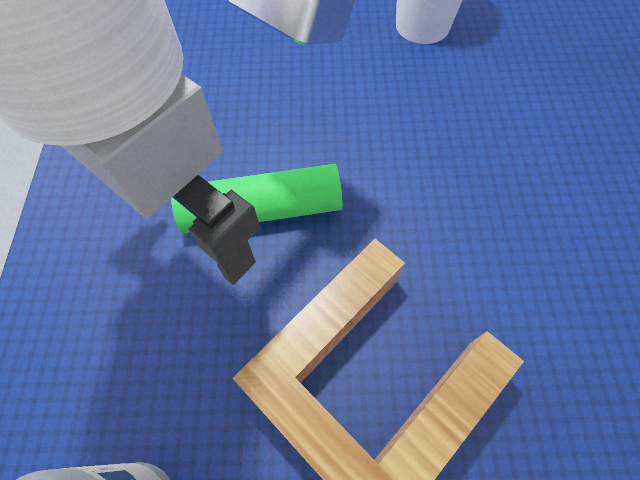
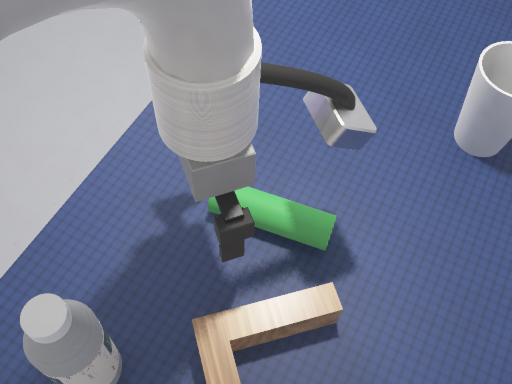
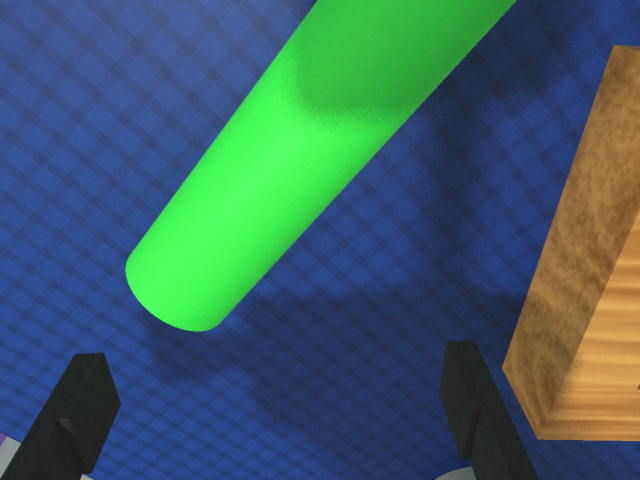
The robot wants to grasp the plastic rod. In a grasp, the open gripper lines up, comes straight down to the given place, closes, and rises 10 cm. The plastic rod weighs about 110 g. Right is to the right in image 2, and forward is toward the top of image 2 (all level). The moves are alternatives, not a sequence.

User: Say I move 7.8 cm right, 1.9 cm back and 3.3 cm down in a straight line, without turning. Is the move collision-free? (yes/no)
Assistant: no

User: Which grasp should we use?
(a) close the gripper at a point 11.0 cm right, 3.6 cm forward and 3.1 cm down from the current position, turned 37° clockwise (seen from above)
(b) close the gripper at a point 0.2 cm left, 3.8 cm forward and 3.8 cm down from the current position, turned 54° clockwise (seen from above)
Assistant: (b)

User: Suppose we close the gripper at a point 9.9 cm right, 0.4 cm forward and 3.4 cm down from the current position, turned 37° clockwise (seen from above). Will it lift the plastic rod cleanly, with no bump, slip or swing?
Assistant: Yes
